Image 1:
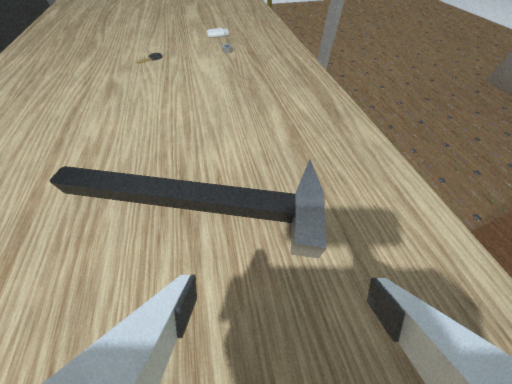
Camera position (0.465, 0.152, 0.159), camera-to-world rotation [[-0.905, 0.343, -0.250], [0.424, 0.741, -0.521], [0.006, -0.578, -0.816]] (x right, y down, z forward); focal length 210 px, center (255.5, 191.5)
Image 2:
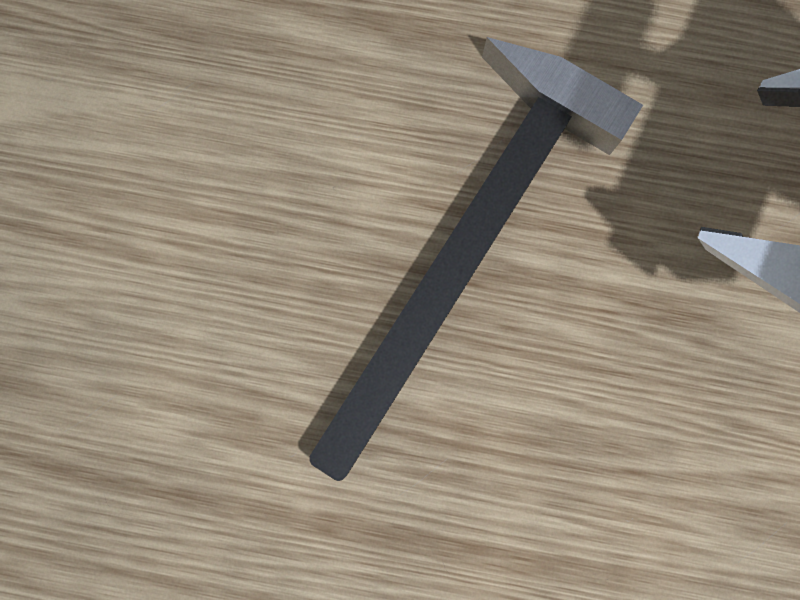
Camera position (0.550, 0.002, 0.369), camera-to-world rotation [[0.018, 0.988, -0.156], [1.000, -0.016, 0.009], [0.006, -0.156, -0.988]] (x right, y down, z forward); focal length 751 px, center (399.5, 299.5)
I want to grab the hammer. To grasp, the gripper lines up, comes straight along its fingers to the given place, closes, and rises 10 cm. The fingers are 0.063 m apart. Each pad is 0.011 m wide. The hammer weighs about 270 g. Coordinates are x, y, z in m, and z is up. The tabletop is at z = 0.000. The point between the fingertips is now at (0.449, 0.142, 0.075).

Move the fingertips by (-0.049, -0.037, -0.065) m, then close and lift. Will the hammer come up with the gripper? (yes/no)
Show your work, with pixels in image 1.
Open fingertips: (264, 228) and (345, 229)
Their height above the table: 0.010 m
Way in: clear.
The fingers overlap it by 0.022 m from their tips.
Width at the pads: 0.023 m
Once gripped, the pads press on it head-on.
Weight: about 270 g
Center of mass: (286, 208)
The pads can hold that.
Answer: yes

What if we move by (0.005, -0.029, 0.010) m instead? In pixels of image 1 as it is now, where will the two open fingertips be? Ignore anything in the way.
(157, 214) and (316, 217)

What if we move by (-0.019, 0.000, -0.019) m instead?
(245, 276) and (381, 278)

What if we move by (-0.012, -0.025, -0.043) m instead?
(219, 252) and (322, 254)

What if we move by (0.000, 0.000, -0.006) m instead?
(200, 289) and (361, 292)

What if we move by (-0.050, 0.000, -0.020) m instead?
(302, 249) and (426, 251)
